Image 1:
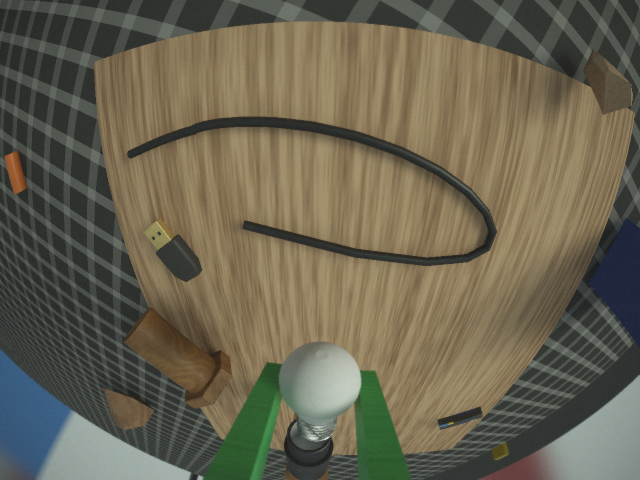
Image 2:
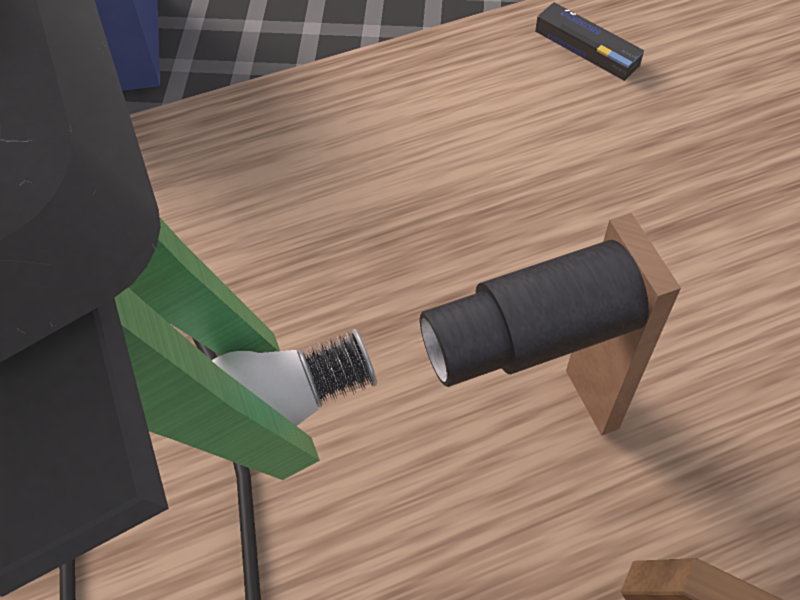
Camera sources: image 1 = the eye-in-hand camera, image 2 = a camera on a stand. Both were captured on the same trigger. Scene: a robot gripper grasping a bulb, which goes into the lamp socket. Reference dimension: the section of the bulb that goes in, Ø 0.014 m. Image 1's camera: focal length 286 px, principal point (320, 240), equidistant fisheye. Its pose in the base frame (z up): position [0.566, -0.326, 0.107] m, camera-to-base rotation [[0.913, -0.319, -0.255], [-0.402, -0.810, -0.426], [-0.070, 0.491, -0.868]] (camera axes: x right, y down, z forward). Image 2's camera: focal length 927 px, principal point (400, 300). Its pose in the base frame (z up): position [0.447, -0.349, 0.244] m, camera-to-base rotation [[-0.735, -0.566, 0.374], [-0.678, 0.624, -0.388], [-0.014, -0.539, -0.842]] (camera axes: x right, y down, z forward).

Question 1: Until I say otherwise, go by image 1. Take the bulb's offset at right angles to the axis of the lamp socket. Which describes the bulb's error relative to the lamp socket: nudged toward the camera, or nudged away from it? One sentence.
It's nudged toward the camera.

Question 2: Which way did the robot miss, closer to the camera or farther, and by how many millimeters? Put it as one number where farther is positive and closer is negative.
-2 mm

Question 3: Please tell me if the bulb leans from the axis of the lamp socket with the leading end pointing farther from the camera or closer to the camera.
closer

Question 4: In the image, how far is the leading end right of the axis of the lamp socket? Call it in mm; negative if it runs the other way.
2

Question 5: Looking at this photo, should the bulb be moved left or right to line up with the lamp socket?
It should be moved left.
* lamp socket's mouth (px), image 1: (309, 433)
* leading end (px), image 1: (316, 425)
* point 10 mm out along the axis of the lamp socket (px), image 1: (309, 424)
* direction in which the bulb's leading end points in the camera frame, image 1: [-0.05, 0.90, 0.43]
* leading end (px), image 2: (366, 356)
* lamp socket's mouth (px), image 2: (433, 349)
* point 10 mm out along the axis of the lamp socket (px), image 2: (392, 364)
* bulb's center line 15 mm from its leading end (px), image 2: (303, 381)
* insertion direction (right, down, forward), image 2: [0.93, -0.31, 0.18]
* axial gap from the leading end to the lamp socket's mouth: 15 mm
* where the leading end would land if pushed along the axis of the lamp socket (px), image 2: (429, 335)
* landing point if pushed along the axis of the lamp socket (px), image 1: (314, 439)
